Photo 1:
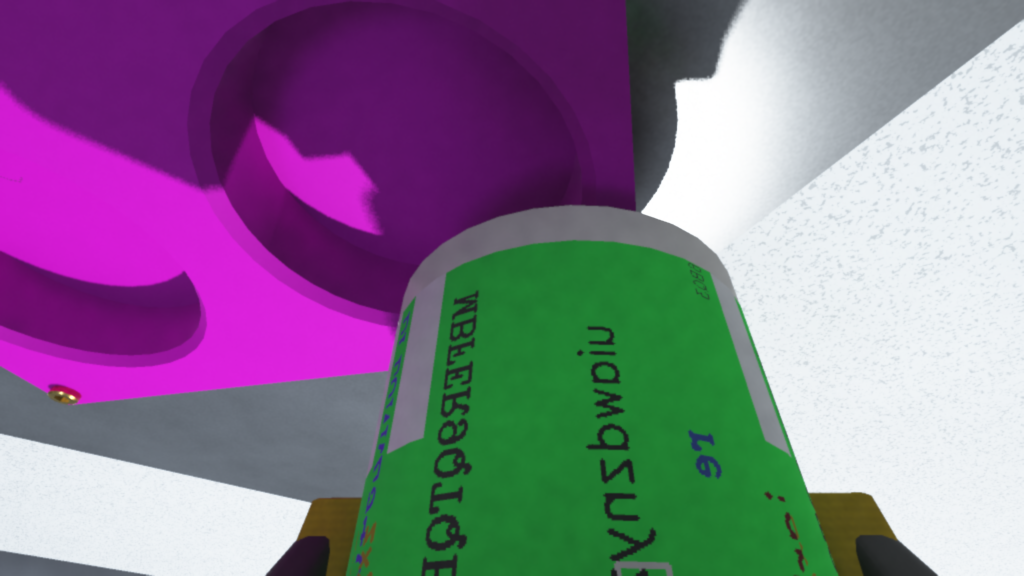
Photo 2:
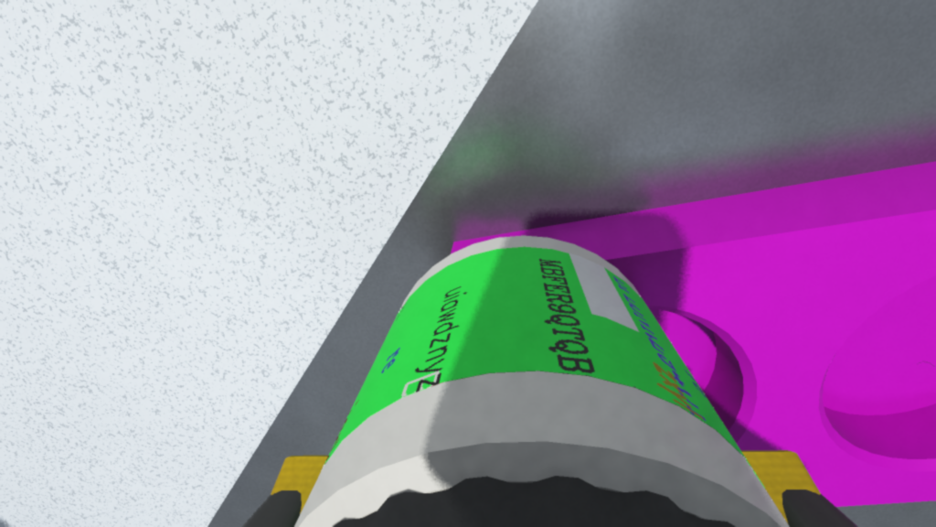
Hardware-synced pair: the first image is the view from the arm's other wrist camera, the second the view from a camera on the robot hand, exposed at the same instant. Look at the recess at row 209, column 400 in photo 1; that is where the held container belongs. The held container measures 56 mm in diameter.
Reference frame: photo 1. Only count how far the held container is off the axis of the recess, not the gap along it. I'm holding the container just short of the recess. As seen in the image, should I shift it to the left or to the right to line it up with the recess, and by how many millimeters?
To the left, 28.9 mm
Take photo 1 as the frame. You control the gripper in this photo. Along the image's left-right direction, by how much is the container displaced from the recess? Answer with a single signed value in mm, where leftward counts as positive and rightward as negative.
-28.9 mm
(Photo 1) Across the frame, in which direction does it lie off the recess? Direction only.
right
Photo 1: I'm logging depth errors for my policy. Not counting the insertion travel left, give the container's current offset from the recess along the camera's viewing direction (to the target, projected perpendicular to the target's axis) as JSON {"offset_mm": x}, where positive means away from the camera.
{"offset_mm": 16.4}
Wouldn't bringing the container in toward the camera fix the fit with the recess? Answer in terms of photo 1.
Yes
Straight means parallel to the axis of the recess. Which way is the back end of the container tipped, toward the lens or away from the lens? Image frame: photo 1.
Away from the lens
